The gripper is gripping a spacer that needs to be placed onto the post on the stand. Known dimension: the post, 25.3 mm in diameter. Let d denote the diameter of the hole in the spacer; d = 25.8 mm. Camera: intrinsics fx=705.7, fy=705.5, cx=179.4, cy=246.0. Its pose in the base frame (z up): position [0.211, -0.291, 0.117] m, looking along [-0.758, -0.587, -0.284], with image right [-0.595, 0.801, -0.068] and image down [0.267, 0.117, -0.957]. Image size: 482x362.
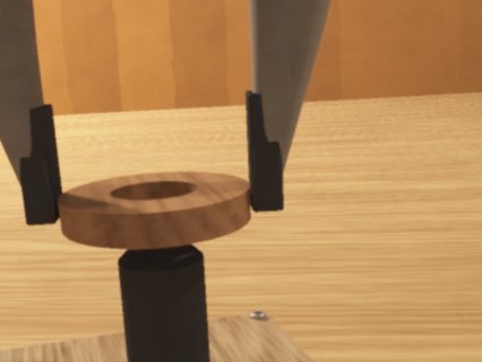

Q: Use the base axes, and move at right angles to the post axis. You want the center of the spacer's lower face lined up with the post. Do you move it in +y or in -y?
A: +y

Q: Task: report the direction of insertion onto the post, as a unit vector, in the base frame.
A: [0.00, 0.00, -1.00]

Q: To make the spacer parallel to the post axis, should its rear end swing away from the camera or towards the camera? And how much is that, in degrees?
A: 0°

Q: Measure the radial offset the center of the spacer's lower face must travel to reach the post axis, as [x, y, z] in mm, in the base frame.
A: [4.0, 3.7, 0.0]

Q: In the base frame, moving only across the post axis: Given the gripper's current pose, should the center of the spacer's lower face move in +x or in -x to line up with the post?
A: +x

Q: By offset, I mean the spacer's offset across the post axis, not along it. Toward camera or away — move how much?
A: 5.4 mm toward the camera.

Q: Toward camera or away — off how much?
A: 5.4 mm away from the camera.

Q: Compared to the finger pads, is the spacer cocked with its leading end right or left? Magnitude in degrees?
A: 0°

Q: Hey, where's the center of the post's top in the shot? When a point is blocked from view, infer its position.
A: (160, 251)

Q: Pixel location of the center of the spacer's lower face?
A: (156, 221)

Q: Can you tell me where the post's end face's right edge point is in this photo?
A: (196, 248)

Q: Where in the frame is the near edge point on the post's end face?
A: (161, 262)

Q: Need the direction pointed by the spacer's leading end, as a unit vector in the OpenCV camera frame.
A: [0.07, 0.96, 0.28]

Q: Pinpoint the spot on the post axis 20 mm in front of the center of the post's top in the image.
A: (154, 183)

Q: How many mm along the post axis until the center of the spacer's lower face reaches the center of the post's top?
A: 7.5 mm

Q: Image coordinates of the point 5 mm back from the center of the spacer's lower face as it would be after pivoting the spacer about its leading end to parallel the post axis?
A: (155, 205)

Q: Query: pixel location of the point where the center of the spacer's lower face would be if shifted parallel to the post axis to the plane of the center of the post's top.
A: (158, 246)

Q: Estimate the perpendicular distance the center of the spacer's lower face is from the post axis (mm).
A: 5.4 mm
